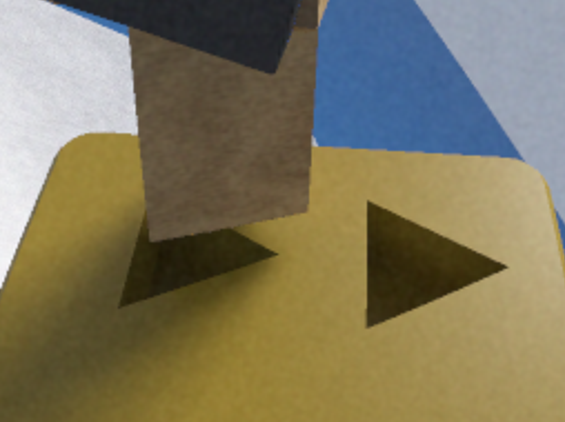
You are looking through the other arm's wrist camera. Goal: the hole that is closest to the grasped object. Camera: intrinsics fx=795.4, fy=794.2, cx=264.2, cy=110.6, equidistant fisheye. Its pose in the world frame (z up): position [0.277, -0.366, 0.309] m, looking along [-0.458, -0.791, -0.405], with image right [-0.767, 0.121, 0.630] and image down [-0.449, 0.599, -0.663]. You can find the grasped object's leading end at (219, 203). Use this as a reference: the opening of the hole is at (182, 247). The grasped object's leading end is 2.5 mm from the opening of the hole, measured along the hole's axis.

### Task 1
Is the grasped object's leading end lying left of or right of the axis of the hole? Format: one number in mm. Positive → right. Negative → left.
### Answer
5
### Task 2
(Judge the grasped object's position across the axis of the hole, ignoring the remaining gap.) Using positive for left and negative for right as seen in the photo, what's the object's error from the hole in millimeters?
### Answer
-5 mm
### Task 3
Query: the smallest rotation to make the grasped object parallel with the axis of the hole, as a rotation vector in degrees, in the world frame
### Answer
[-3, 1, 3]
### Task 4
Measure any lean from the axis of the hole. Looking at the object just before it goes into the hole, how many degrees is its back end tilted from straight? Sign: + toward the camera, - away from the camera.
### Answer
-4°
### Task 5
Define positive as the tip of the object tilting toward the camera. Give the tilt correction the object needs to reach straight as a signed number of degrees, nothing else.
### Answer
-4
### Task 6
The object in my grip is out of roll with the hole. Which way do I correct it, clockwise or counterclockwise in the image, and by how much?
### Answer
Counterclockwise, by 8°.
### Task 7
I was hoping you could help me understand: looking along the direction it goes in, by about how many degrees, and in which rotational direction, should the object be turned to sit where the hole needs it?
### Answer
8° counterclockwise
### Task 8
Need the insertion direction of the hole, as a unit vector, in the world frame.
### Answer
[-0.64, -0.04, -0.77]
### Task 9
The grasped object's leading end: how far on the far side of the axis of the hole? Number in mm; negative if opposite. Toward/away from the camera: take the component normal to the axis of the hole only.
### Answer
4
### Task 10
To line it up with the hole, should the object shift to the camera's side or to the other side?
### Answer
the camera's side
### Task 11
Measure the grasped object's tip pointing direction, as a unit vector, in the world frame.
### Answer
[-0.62, 0.04, -0.78]
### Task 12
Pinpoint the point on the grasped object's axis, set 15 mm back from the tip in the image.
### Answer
(215, 101)
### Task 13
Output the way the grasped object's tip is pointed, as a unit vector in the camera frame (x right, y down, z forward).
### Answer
[-0.01, 0.82, 0.57]
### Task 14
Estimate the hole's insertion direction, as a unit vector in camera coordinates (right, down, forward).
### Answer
[0.00, 0.78, 0.63]
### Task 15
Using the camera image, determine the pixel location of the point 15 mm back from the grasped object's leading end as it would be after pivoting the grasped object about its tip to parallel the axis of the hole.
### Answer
(214, 107)
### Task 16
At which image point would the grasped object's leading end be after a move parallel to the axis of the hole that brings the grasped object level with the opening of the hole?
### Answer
(219, 217)
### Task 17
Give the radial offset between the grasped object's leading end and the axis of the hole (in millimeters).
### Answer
7 mm
